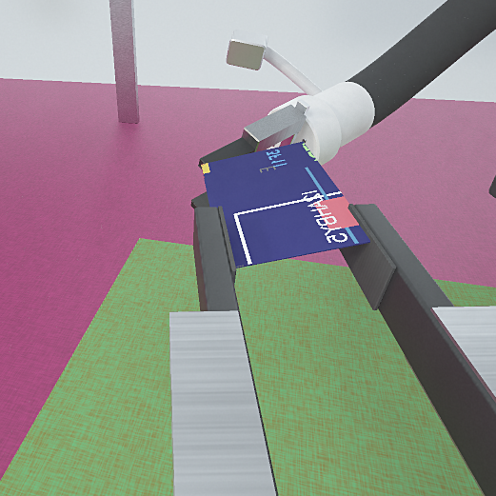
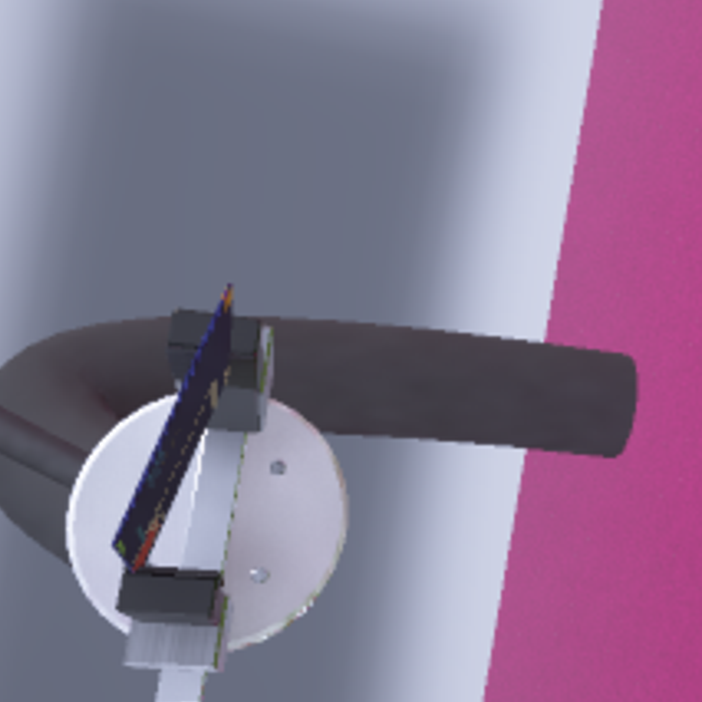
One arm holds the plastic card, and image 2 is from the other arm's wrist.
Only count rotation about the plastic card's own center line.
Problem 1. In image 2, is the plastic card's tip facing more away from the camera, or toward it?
toward
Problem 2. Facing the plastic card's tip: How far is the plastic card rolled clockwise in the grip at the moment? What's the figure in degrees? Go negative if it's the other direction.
13
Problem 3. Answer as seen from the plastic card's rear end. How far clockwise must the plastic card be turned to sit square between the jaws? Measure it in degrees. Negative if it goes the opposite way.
13
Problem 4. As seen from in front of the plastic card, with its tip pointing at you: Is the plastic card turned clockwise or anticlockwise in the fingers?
clockwise
